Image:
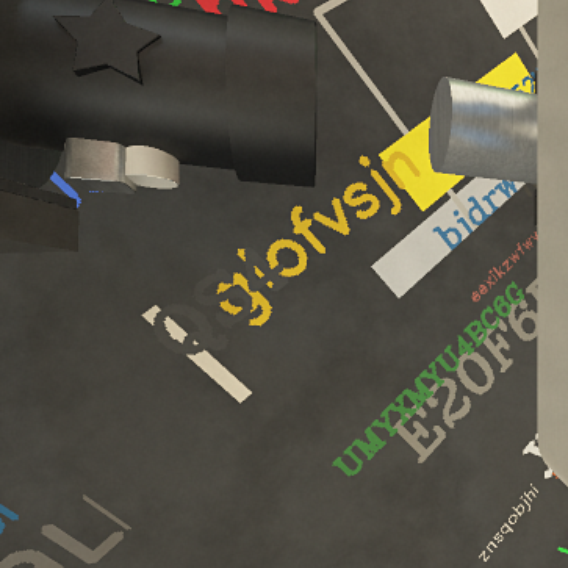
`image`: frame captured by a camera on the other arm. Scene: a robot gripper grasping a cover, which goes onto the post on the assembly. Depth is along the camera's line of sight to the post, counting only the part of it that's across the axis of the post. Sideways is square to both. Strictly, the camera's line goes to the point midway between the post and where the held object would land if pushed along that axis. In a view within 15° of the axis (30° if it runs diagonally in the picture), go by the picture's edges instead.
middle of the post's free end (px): (439, 125)
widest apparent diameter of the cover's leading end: 165 px
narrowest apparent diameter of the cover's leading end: 3 px
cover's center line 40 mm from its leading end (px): (50, 70)
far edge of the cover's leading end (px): (314, 108)
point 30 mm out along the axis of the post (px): (284, 102)
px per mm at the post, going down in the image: 5.0
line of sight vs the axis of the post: 76°
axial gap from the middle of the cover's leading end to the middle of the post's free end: 24.5 mm
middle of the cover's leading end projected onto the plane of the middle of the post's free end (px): (438, 127)
